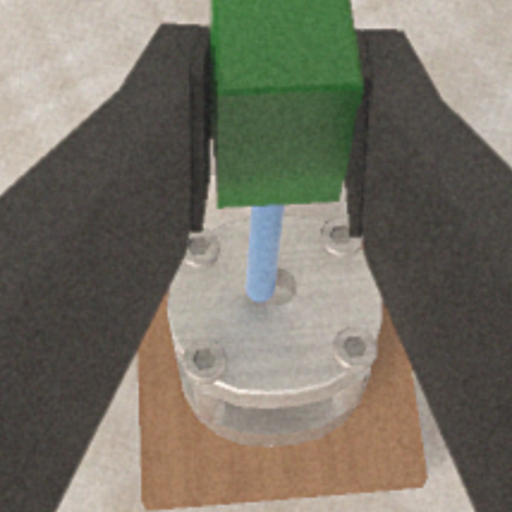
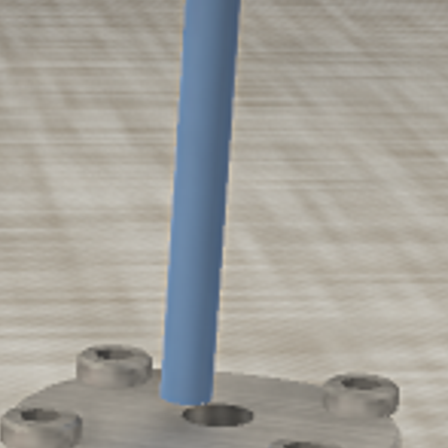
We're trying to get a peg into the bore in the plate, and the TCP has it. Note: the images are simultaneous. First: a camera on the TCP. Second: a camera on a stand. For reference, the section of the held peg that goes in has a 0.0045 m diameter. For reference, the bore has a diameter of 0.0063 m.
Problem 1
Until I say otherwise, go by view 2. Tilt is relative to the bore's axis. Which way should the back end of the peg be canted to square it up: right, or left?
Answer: It should be canted left.
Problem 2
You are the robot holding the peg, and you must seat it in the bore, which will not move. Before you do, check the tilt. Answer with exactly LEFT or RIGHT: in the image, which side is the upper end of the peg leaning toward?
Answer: RIGHT
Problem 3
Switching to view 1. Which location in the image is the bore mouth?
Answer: (277, 286)
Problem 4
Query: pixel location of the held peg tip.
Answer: (260, 288)
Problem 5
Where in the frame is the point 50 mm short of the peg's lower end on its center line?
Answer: (275, 126)
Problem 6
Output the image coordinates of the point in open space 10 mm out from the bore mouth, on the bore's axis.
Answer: (277, 260)
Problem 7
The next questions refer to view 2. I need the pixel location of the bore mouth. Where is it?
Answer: (218, 415)
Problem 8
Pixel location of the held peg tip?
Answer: (186, 396)
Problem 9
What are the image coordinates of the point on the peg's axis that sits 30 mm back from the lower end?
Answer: (209, 50)
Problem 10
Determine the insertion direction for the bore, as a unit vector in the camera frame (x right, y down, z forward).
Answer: [-0.04, 0.94, 0.33]
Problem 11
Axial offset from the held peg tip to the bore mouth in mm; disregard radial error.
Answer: 1.6 mm
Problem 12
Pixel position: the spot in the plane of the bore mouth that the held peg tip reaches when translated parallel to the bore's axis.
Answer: (185, 413)
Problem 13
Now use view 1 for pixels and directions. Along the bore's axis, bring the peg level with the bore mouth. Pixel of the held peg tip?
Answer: (260, 292)
